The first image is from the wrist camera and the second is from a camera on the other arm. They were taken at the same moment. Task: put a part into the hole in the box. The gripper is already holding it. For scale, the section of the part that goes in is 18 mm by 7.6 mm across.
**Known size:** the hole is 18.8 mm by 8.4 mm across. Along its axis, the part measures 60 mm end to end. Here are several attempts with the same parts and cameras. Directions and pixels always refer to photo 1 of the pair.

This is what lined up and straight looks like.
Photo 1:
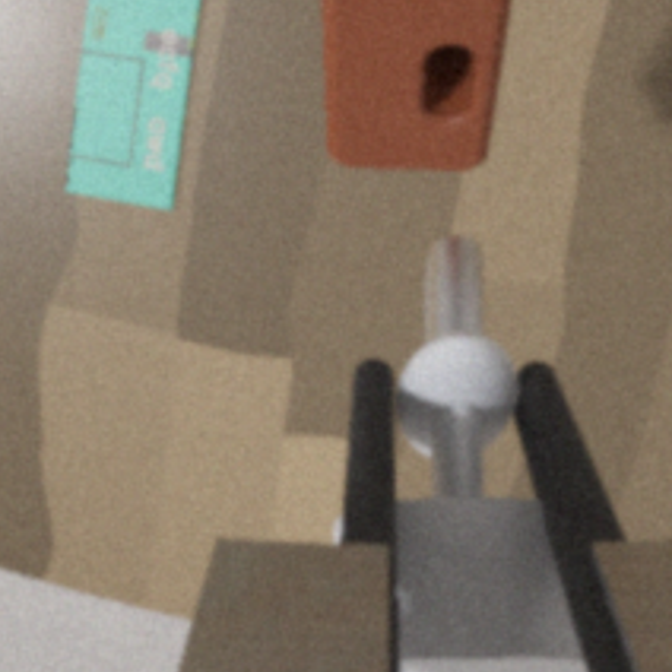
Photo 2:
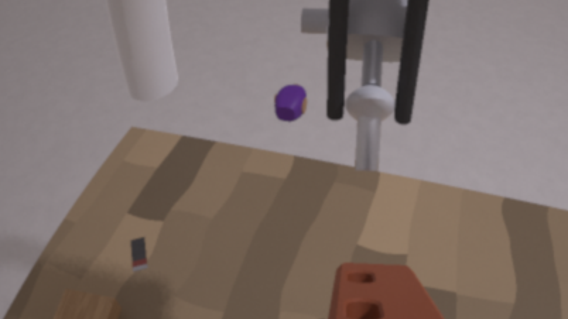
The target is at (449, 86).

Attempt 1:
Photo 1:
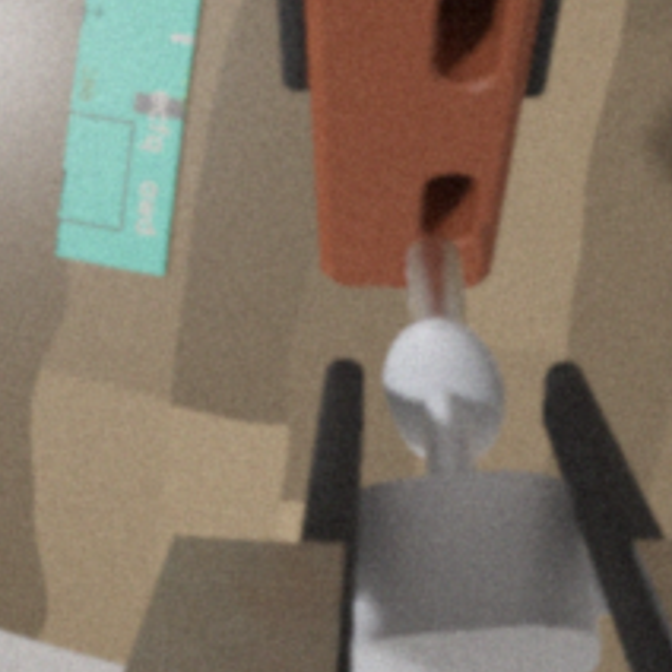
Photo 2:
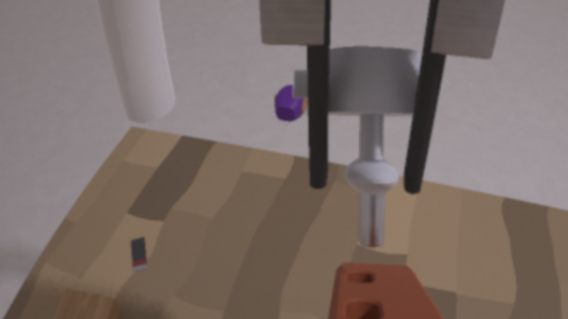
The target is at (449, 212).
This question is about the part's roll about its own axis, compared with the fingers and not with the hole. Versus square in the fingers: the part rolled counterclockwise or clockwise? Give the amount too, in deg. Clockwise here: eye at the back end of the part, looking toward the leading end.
counterclockwise, 9 degrees

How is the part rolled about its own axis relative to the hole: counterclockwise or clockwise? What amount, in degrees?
counterclockwise, 9 degrees

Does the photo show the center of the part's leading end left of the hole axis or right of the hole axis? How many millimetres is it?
left, 2.1 mm

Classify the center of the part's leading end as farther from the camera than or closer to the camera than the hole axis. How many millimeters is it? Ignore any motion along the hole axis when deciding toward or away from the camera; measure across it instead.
closer, 1.9 mm
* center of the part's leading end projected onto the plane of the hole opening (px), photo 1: (436, 205)

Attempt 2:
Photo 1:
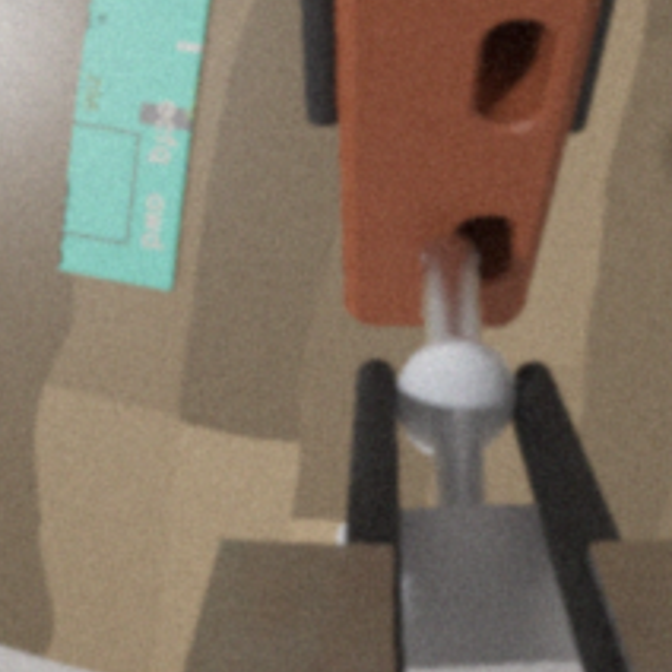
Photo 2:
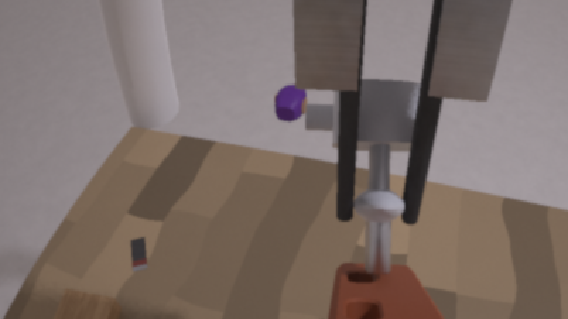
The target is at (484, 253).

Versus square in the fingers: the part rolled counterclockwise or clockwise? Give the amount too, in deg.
counterclockwise, 3 degrees

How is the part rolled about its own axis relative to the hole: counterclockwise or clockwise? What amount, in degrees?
counterclockwise, 3 degrees

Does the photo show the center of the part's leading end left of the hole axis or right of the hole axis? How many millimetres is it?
left, 5.3 mm

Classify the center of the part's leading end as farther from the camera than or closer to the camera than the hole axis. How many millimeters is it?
closer, 0.7 mm
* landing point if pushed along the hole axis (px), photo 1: (448, 251)

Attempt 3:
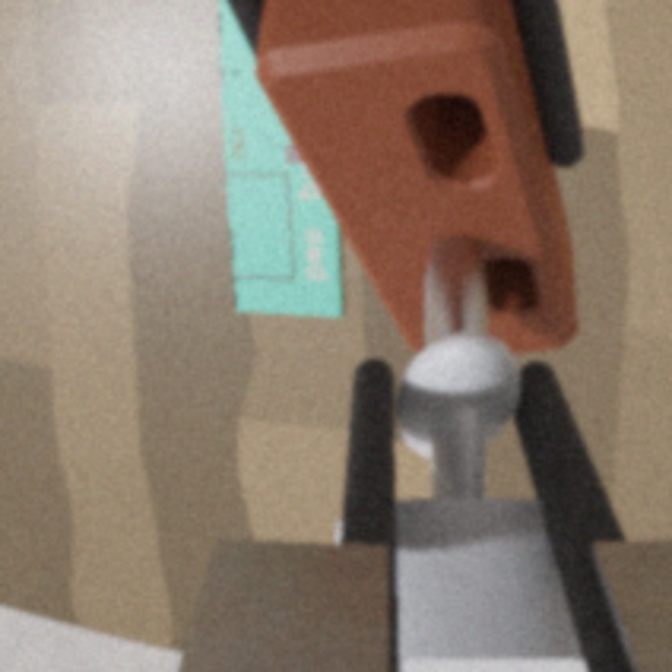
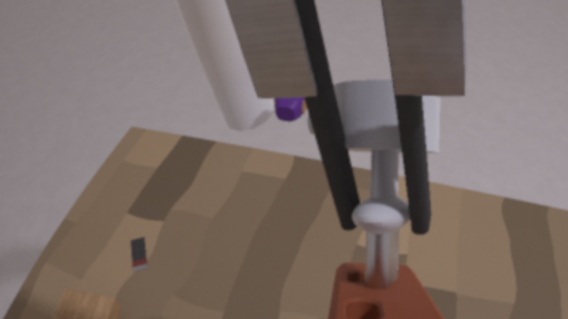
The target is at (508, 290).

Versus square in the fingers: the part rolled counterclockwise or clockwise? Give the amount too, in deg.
clockwise, 3 degrees

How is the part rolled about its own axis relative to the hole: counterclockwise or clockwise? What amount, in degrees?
clockwise, 19 degrees

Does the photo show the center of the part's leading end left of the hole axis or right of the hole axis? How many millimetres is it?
left, 8.1 mm

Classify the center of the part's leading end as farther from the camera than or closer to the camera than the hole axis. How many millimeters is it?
closer, 8.3 mm
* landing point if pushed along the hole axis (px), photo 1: (453, 264)

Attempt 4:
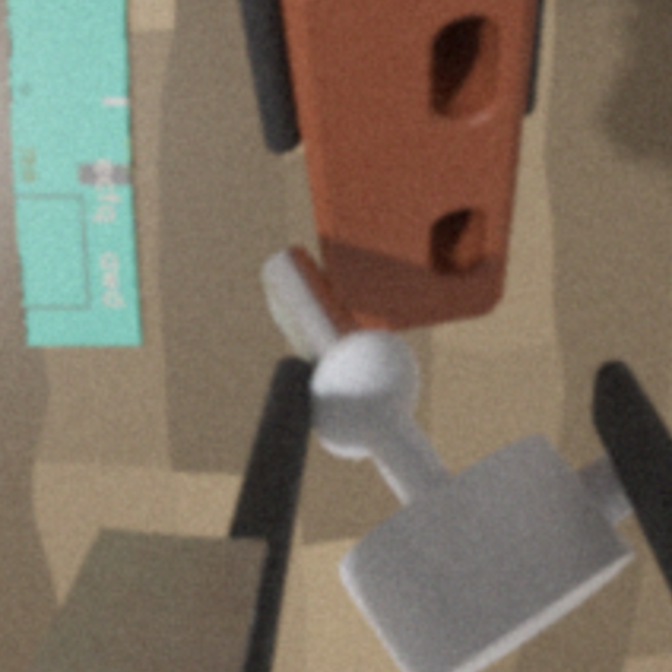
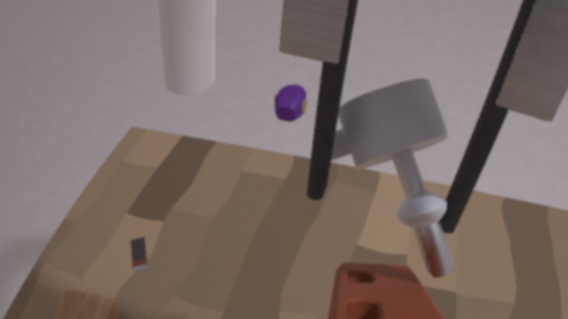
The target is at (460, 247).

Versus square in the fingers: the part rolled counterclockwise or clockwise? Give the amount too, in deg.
counterclockwise, 2 degrees

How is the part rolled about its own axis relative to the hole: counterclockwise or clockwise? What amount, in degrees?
0 degrees

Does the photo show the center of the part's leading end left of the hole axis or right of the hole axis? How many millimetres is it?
left, 25.9 mm

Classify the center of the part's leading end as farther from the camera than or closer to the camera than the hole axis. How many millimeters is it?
closer, 6.1 mm
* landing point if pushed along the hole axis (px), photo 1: (284, 258)

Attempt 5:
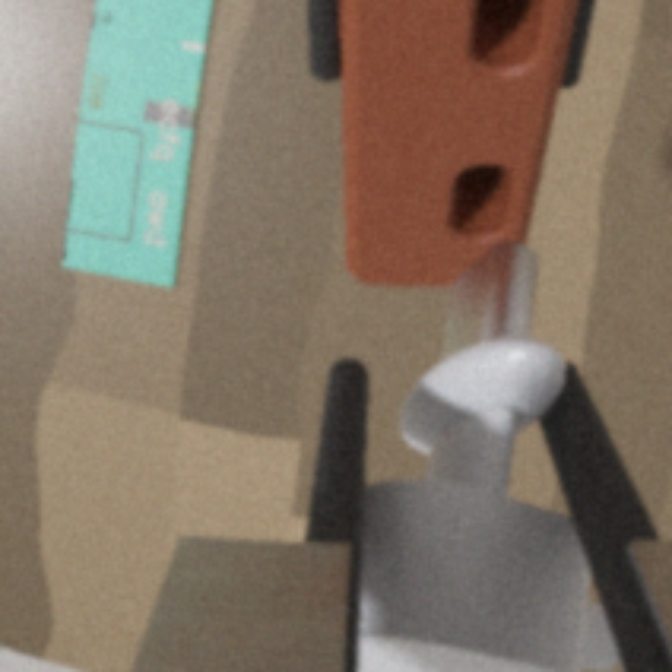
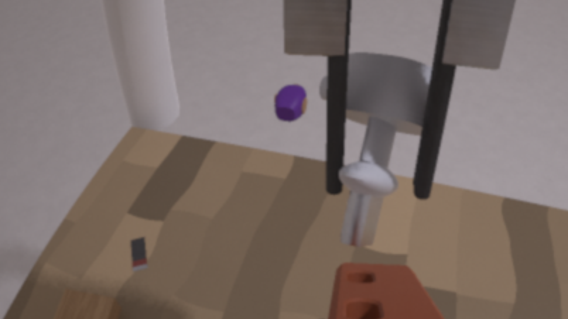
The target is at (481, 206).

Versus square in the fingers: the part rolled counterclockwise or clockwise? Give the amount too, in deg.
clockwise, 23 degrees

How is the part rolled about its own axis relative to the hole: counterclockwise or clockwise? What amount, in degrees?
clockwise, 23 degrees

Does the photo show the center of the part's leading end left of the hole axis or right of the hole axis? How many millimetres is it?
right, 1.7 mm

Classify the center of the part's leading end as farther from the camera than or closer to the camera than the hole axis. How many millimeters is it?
farther, 1.6 mm
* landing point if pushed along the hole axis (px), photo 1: (493, 211)
